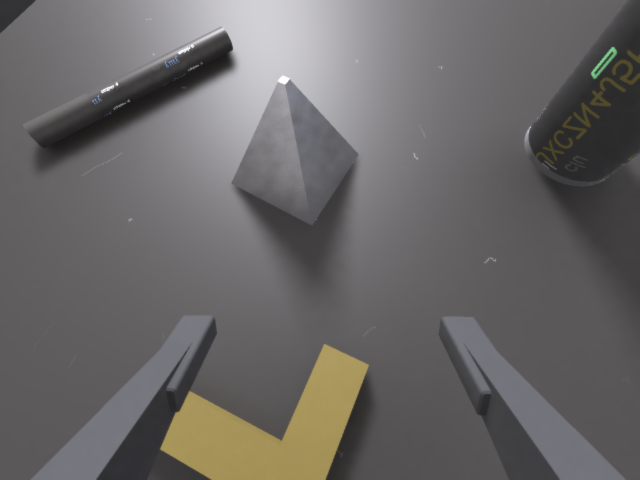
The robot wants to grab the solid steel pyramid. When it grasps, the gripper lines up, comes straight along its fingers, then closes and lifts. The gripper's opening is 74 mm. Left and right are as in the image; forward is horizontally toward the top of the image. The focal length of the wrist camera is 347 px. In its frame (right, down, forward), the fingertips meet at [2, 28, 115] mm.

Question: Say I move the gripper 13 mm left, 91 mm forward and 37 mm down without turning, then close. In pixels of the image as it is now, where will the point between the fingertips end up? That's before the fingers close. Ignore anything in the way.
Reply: [300, 166]

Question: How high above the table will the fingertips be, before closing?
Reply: 21 mm

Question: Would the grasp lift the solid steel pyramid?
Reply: No

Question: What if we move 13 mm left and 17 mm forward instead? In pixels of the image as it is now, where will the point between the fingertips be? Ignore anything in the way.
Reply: [290, 277]

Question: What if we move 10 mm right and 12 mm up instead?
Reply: [358, 318]

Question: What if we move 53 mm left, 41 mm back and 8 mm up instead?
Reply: [130, 475]

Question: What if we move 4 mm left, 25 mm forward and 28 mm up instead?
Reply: [311, 220]
